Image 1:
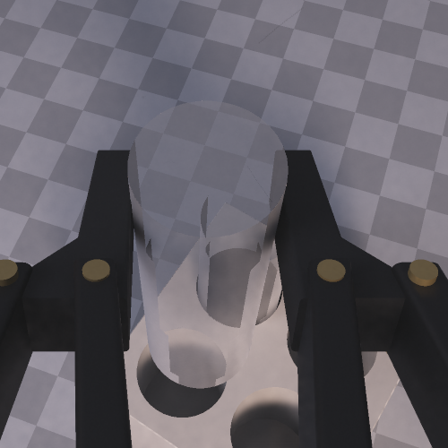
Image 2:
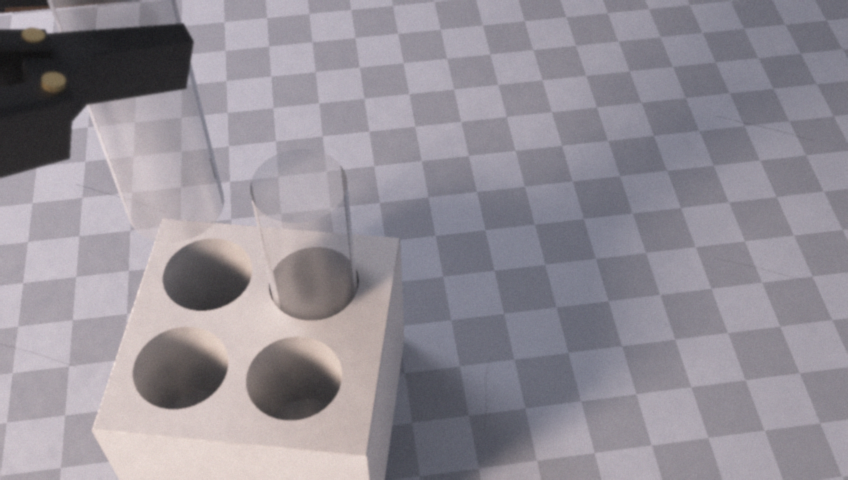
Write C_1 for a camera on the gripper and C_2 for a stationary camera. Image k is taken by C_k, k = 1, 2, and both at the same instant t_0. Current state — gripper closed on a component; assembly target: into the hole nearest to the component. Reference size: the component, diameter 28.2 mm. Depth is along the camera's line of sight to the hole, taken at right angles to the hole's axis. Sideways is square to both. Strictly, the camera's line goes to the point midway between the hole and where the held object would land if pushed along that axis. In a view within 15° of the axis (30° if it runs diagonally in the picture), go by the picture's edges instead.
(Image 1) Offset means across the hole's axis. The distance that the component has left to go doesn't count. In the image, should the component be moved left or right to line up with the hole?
Left

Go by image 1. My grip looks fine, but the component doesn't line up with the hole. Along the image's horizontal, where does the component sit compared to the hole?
To the right of it.

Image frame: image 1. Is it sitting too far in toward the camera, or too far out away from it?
Too far in toward the camera
